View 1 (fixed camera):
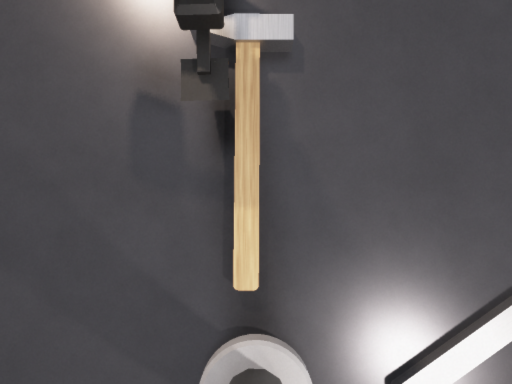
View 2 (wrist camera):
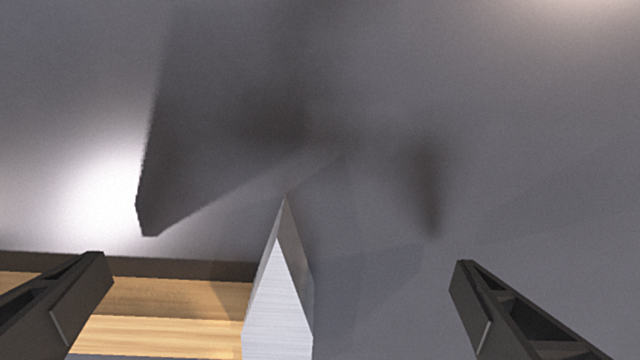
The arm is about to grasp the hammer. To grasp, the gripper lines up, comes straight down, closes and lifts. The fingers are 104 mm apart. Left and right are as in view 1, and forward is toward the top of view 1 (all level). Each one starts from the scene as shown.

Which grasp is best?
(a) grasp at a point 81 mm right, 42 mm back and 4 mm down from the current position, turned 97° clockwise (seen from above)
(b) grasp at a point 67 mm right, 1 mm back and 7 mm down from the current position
(b)

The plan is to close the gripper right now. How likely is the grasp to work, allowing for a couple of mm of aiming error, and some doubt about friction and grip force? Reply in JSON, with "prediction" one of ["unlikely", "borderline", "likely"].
{"prediction": "likely"}

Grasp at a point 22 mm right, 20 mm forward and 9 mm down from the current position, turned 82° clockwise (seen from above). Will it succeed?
No.

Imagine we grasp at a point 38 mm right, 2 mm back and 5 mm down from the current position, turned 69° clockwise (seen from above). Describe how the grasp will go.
It's held firmly, and lifts cleanly.

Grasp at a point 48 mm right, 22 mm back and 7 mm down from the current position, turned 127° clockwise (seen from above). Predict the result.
A finger hits the hammer on the way in.

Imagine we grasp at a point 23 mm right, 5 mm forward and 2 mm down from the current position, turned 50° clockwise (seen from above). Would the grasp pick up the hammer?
Yes

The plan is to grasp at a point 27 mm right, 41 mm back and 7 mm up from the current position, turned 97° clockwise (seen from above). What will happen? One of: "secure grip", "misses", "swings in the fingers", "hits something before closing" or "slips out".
misses

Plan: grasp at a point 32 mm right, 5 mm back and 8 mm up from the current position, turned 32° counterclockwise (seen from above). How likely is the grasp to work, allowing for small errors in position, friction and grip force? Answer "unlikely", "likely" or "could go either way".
could go either way

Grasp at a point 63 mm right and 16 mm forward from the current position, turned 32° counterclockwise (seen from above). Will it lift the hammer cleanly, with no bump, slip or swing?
No

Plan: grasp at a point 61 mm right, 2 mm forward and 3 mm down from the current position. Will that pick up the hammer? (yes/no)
yes

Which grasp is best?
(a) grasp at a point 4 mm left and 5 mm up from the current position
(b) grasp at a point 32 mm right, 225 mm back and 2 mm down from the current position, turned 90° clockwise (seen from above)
(a)

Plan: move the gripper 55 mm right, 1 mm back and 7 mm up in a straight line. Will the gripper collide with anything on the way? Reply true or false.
true
